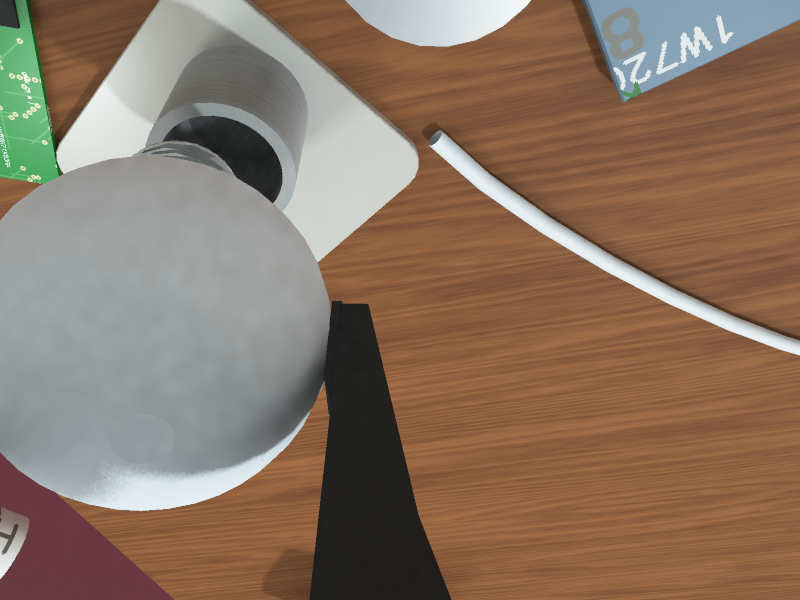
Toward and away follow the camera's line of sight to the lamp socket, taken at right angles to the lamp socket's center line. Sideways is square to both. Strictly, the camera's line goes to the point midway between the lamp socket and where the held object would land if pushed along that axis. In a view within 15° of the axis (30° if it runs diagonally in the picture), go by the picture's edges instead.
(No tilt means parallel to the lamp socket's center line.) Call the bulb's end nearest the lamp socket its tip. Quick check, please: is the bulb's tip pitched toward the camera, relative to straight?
No

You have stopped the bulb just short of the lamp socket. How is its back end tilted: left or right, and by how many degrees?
Right, 5°

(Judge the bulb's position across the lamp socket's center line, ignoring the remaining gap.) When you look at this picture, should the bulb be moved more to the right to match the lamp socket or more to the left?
right

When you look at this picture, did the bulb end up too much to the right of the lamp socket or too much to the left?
left

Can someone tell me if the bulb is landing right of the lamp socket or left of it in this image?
It's landing left of it.
